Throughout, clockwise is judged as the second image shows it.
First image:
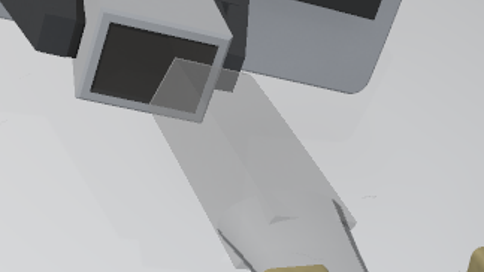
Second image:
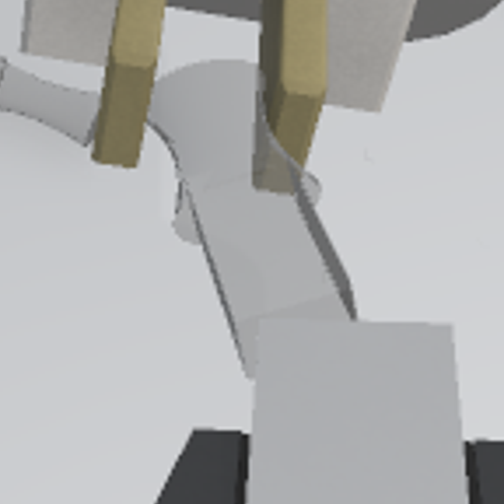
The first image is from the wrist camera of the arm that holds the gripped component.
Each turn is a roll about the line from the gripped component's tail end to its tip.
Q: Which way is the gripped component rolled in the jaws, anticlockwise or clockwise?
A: anticlockwise
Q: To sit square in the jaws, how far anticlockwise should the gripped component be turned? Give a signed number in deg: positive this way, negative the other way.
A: -22
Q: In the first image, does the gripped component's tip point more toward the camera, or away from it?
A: away
